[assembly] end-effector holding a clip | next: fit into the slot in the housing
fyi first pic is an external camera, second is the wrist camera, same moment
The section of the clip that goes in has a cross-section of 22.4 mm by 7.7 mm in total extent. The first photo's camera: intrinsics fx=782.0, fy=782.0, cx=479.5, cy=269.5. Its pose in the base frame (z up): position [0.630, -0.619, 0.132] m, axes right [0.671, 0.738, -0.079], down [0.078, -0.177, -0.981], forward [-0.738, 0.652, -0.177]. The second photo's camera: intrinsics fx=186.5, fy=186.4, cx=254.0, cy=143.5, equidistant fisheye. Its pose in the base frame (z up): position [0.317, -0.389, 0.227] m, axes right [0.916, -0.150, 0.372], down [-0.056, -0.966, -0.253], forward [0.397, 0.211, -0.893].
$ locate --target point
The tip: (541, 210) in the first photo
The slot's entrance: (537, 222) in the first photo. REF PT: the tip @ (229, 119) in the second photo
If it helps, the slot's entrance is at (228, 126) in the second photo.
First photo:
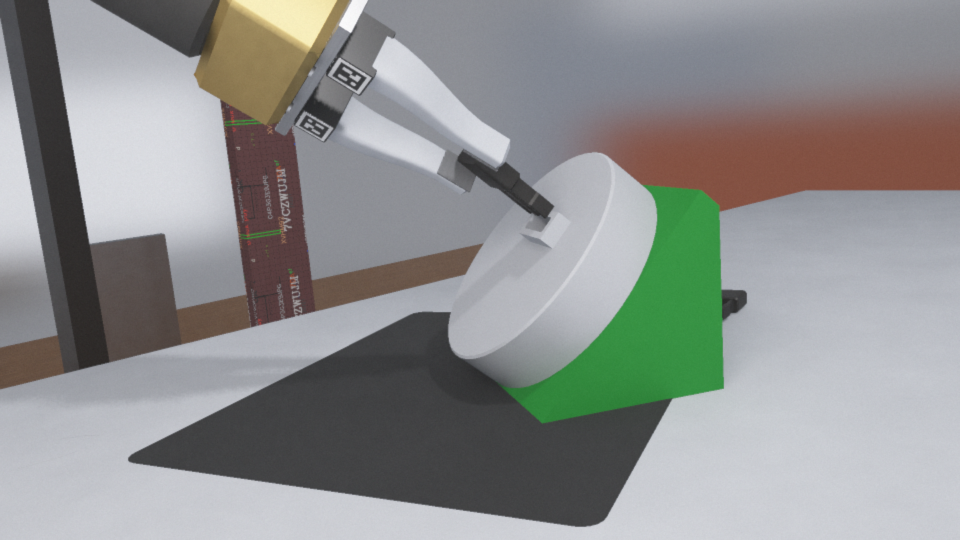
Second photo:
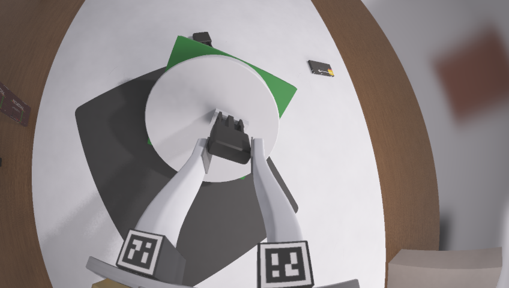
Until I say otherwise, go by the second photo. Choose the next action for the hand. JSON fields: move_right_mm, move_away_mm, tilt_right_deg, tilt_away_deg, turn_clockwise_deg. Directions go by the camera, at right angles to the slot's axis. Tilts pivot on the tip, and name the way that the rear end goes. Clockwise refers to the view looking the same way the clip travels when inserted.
{"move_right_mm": 0.3, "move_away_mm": 7.0, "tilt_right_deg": -4, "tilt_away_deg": -1, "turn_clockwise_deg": 0}
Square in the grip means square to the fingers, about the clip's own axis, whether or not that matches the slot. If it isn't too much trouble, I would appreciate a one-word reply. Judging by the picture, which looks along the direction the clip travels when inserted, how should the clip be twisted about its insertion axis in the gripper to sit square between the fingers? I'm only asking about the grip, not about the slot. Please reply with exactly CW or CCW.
CCW
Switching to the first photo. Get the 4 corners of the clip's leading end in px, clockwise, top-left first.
(537, 201), (554, 206), (545, 218), (529, 213)
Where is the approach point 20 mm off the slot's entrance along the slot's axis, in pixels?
(507, 199)
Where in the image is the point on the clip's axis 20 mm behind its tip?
(512, 186)
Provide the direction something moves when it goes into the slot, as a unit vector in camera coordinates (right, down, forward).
[0.77, 0.55, 0.33]
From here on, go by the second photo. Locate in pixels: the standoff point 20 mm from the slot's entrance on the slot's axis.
(226, 137)
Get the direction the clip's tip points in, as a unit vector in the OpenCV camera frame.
[-0.13, -0.53, 0.84]
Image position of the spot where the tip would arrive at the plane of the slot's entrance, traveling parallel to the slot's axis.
(229, 118)
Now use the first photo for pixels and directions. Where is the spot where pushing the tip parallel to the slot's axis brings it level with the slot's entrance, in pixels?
(543, 211)
